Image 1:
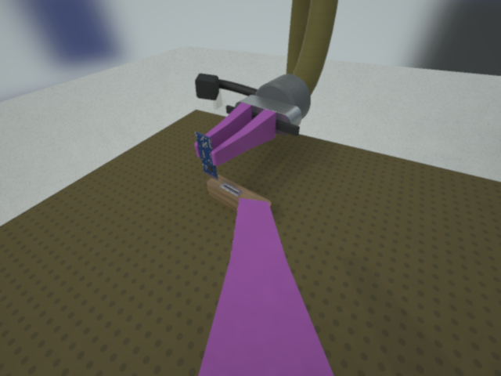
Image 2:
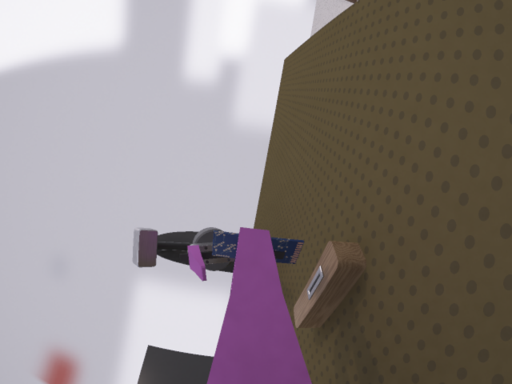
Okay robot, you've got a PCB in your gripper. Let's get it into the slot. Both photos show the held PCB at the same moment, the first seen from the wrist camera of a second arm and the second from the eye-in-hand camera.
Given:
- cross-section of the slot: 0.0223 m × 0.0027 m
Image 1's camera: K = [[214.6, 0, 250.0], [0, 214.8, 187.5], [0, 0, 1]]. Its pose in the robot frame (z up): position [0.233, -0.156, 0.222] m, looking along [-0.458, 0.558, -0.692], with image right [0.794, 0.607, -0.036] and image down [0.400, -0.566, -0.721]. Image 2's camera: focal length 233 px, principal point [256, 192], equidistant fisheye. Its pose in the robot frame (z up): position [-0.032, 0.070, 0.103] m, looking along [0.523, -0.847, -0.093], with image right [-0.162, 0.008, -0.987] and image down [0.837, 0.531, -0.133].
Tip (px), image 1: [211, 176]
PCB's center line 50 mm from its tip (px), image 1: [203, 140]
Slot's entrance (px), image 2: [313, 283]
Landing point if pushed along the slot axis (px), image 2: [321, 254]
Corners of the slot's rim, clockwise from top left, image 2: [319, 272], [319, 275], [309, 293], [308, 290]
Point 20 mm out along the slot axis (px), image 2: [286, 282]
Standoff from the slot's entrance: 15.6 mm
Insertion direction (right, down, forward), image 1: [0.04, 0.72, 0.69]
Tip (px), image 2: [299, 252]
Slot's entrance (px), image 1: [231, 188]
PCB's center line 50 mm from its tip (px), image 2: [222, 244]
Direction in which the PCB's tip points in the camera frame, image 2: [0.99, 0.13, 0.09]
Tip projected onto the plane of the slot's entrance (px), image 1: [213, 186]
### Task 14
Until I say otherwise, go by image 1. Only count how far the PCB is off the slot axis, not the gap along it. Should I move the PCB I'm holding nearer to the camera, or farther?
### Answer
I should move it nearer.
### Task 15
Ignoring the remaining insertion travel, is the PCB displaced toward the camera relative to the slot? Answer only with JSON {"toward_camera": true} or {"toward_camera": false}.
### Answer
{"toward_camera": false}
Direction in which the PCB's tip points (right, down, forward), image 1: [0.04, 0.72, 0.69]
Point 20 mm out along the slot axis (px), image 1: [229, 176]
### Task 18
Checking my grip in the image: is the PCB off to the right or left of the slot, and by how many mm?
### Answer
Left, 20.7 mm
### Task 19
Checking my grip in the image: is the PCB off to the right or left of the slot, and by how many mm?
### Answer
Left, 20.7 mm
